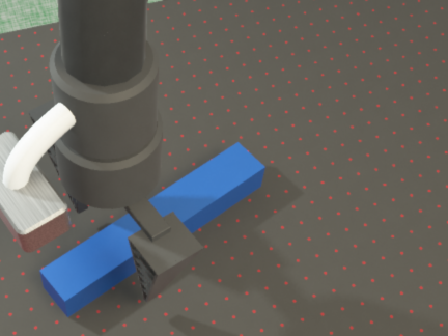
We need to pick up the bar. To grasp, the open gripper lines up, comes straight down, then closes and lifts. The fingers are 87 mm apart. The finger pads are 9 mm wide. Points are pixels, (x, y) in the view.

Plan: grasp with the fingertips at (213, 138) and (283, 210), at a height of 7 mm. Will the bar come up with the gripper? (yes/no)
yes
